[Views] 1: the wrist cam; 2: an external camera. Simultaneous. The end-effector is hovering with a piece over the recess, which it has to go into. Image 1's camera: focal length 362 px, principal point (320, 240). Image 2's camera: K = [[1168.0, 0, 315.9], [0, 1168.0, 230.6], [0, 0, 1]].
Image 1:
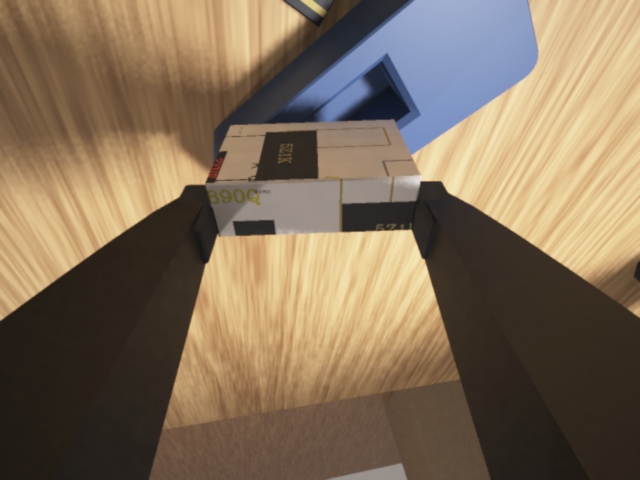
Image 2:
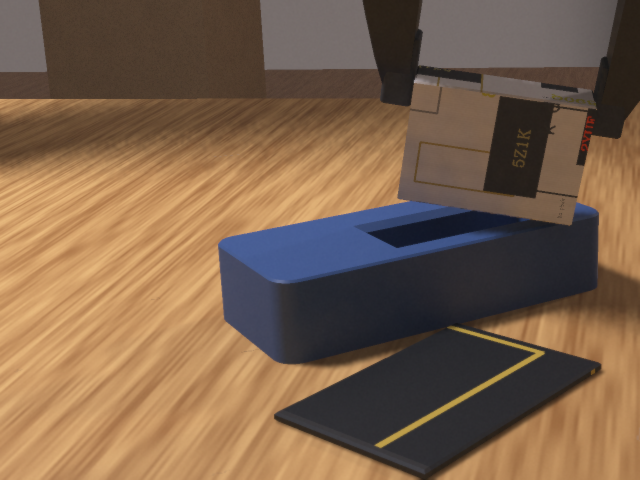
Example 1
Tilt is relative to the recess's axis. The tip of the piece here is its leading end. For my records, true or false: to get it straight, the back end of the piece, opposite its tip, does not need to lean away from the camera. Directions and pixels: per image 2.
False

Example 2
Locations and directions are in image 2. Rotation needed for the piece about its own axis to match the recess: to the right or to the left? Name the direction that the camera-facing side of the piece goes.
Right

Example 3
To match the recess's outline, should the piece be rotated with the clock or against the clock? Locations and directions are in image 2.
against

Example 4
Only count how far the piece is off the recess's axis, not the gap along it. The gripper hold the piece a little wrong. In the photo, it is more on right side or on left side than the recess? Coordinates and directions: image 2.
Right side

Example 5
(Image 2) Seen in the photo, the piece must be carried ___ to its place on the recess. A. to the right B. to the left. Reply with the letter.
B

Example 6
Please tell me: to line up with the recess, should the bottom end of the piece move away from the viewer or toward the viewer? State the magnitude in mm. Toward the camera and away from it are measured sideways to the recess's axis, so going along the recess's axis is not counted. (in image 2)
3.3 mm away

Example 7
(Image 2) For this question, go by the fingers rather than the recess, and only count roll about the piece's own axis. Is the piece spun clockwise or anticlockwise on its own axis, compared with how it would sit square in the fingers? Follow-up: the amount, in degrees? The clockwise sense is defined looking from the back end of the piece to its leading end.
1 deg anticlockwise

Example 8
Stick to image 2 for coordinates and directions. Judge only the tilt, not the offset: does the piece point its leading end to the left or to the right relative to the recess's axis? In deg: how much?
10 deg left

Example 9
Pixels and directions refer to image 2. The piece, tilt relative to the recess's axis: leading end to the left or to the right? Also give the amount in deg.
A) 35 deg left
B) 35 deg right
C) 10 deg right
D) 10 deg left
D

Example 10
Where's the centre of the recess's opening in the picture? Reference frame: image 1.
(329, 143)

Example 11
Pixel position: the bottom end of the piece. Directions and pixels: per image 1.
(313, 146)

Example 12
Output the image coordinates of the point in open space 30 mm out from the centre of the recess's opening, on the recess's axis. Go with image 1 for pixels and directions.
(353, 202)

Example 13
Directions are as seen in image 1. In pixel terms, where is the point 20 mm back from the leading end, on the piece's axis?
(313, 179)

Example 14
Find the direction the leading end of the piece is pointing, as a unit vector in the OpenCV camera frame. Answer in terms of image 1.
[-0.02, -0.63, 0.78]

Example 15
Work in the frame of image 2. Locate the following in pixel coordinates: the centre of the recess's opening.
(461, 218)

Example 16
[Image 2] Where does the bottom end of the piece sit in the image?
(483, 201)

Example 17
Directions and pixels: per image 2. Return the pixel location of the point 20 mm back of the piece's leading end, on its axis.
(496, 134)

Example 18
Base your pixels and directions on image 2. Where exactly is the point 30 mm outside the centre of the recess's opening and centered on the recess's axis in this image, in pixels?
(460, 113)

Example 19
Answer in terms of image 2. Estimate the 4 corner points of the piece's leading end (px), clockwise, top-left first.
(402, 179), (566, 204), (569, 225), (398, 199)

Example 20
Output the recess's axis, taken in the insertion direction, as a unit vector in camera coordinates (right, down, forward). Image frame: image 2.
[0.05, 0.95, 0.30]

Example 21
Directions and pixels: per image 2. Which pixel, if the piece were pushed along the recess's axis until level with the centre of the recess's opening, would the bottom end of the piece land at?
(484, 221)

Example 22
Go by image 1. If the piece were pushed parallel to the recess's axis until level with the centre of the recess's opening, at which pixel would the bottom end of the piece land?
(309, 136)

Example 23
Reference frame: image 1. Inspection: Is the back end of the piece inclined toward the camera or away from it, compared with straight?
The back end is inclined 10° toward the camera.

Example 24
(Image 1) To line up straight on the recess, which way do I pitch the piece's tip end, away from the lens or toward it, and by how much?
Toward the lens, 10°
